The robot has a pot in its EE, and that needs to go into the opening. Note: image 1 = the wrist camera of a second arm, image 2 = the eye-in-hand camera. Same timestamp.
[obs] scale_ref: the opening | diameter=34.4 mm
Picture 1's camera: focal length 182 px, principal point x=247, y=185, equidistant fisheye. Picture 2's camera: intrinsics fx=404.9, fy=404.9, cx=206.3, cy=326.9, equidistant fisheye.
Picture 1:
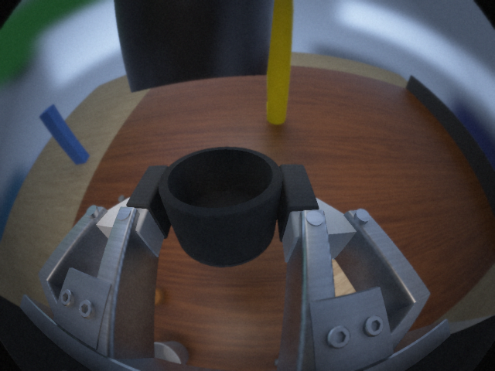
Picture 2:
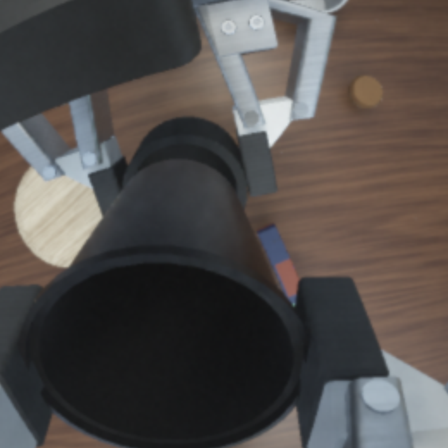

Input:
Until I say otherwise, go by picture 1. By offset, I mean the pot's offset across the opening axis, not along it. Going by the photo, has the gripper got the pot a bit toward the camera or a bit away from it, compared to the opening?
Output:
A bit toward the camera, 5.5 mm.
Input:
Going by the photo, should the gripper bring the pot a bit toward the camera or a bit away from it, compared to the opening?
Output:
A bit away from the camera, 5.5 mm.
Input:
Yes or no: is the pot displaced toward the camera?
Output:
Yes
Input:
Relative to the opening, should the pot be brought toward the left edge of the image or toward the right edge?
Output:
It should be brought toward the right edge.
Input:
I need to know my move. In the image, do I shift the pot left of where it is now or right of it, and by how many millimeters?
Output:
Right of it, 3.4 mm
